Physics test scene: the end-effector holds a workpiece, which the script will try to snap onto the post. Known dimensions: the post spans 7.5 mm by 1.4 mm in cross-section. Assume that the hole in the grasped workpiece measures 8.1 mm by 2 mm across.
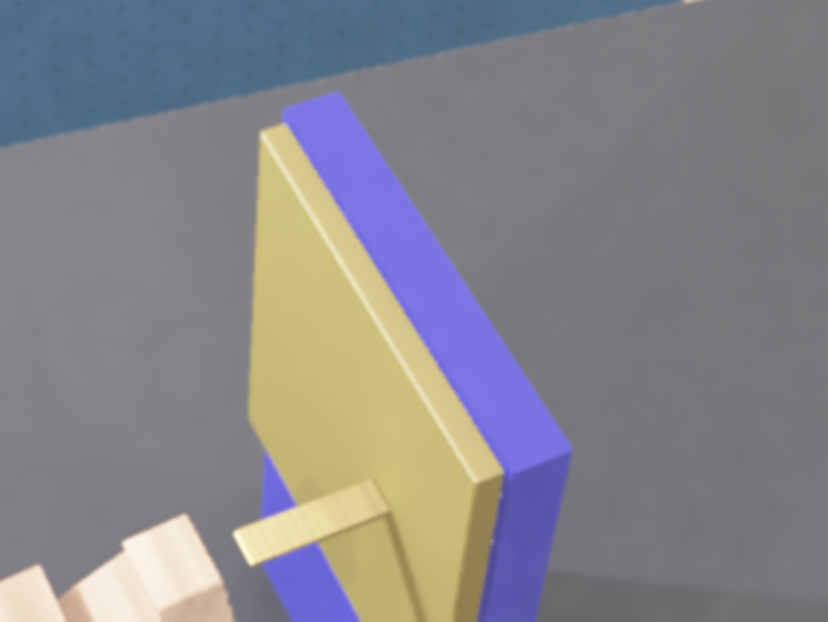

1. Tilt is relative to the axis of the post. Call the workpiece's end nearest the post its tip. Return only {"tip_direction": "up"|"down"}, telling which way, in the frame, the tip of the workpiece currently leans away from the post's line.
{"tip_direction": "up"}

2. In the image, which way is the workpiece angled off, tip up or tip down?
Tip up

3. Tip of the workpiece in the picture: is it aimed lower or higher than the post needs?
higher

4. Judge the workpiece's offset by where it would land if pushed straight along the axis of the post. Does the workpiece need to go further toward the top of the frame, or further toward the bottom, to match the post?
Further toward the top

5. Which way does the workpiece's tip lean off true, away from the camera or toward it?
Toward
